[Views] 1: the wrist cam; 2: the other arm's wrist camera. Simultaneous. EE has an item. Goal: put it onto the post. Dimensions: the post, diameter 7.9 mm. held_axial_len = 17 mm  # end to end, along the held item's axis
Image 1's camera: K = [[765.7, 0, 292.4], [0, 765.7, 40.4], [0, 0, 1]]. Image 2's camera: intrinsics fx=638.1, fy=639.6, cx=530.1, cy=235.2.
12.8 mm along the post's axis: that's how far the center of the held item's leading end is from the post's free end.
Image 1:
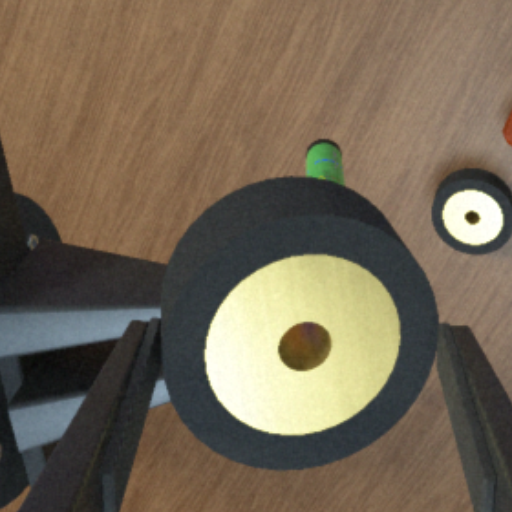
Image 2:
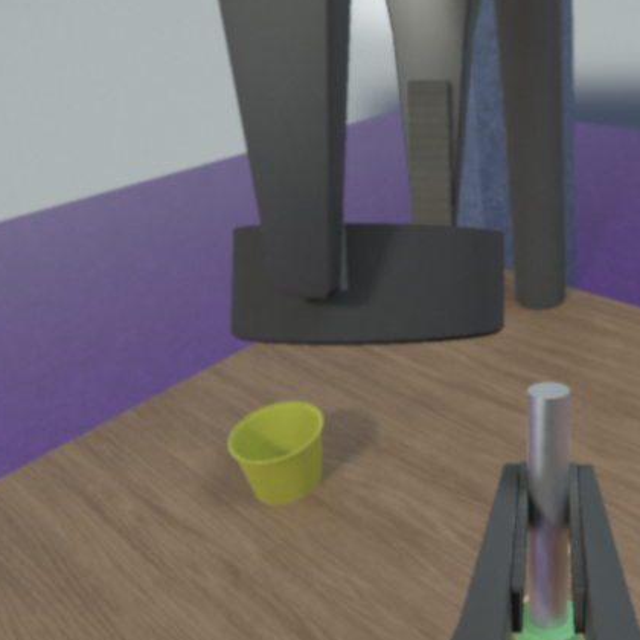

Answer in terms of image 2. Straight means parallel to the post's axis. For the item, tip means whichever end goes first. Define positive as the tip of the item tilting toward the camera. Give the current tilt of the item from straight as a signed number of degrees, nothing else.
11

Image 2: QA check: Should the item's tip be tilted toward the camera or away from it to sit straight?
The tip should be tilted 11° away from the camera.

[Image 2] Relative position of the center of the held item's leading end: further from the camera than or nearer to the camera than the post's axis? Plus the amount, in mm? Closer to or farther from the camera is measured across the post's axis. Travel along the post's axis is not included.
Nearer, 1.8 mm

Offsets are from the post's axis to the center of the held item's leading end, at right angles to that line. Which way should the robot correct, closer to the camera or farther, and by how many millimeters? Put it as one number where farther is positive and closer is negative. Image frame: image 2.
+1.8 mm

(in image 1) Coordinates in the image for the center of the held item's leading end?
(286, 292)

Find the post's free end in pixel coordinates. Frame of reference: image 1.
(338, 385)

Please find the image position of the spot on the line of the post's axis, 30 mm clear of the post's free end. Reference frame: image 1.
(346, 502)

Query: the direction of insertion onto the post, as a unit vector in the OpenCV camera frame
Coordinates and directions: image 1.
[0.02, -0.23, 0.97]

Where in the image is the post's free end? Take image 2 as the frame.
(548, 390)

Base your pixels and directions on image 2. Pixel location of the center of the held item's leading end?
(374, 331)

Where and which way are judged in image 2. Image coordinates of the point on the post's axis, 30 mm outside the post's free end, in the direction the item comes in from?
(548, 230)

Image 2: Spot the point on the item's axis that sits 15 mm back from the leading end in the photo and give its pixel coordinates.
(375, 246)

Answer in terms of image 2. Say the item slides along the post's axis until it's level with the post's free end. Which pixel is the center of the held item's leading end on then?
(376, 401)

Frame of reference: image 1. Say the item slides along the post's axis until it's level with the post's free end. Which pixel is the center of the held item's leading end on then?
(288, 256)
